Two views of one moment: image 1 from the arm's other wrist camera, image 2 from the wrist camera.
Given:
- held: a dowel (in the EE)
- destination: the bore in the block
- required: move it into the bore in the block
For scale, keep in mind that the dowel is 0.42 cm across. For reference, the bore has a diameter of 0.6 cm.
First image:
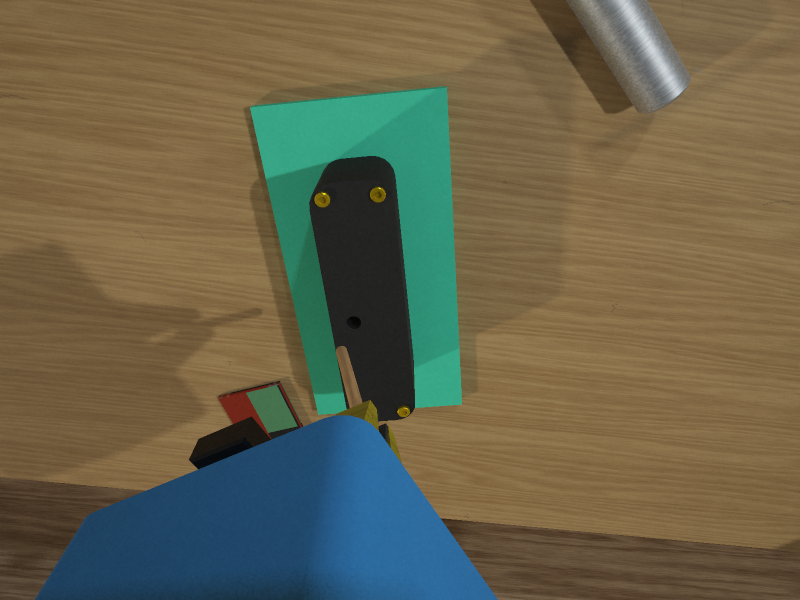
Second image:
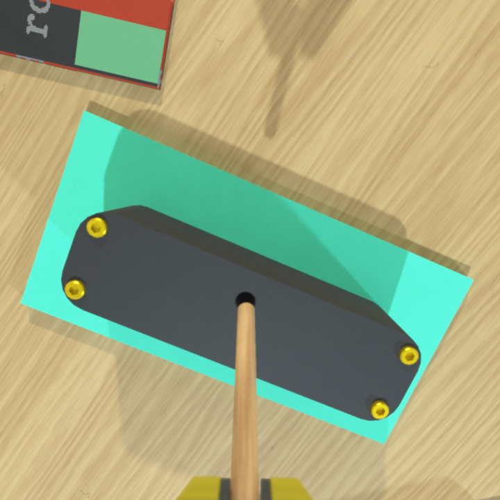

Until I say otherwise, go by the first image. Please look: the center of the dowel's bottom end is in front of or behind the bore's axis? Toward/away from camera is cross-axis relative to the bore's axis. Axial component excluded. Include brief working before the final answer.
The first image: tip at (341, 350), bore at (353, 323)
The second image: tip at (246, 308), bore at (245, 301)
Let g be the gap along the axis, d the offset away from the first image's camera, and s the offset to the right in the first image
s ≈ -3.1 mm
In the first image it looks 10.9 mm out along the axis: 0.53 g + 0.85 d + 0.01 s = 10.9
In the second image it looks 1.8 mm out along the axis: 0.3 g - 0.56 d + 0.78 s = 1.8
Solving: g = 17.6 mm, d = 1.9 mm
Answer: Behind
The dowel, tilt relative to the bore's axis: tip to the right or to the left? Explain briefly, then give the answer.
Tip at (341, 350)
30 mm back along its center line: (352, 391)
If it were straight, that would be at (332, 402)
The difference has a component of 18.1 px to the right
At about 3.07 px/mm, that's 18.1 / 3.07 = 5.9 mm
Its tail end leans asin(5.9 / 30) = 11° that way, so its tip points to the left
Answer: Left
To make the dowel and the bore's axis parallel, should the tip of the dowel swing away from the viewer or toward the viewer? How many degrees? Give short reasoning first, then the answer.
Tip at (341, 350)
30 mm back along its center line: (352, 391)
If it were straight, that would be at (332, 402)
The difference has a component of 12.3 px toward the viewer
At about 2.39 px/mm, that's 12.3 / 2.39 = 5.1 mm
Its tail end leans asin(5.1 / 30) = 10° that way, so its tip points away from the viewer
Answer: Toward, 10°
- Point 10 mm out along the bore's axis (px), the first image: (351, 336)
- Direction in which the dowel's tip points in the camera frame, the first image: [-0.22, -0.35, 0.91]
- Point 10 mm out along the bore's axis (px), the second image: (244, 312)
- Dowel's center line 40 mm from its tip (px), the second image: (245, 443)
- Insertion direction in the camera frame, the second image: [-0.01, -0.19, 0.98]
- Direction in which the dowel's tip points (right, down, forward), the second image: [-0.02, -0.44, 0.90]
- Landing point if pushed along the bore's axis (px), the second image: (247, 290)
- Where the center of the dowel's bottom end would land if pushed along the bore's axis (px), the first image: (345, 325)
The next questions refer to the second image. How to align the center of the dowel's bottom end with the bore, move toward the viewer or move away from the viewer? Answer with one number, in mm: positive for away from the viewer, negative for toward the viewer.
+3.6
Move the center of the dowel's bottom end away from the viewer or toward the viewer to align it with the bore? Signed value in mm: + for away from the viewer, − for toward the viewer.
+3.6
